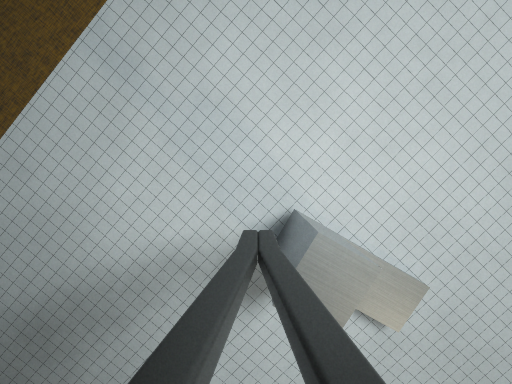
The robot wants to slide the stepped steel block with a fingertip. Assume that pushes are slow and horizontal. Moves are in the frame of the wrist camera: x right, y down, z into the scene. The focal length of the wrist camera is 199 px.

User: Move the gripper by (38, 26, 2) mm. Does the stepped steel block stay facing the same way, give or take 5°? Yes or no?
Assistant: Yes

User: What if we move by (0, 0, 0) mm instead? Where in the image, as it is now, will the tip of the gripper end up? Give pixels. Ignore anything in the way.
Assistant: (258, 236)

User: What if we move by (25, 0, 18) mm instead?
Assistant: (293, 231)
